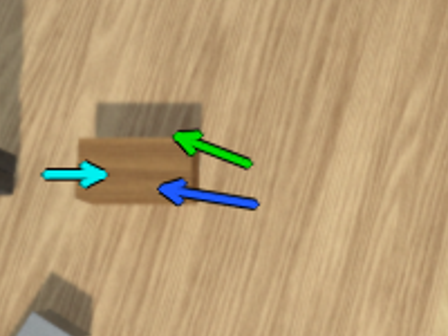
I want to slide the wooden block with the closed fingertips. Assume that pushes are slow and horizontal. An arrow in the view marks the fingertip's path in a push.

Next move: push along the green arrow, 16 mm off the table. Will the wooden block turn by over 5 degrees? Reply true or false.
true

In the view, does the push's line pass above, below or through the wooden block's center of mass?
Above it

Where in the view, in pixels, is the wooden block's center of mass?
(140, 172)

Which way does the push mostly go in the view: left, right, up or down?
left

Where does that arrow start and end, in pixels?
From (247, 163) to (178, 136)
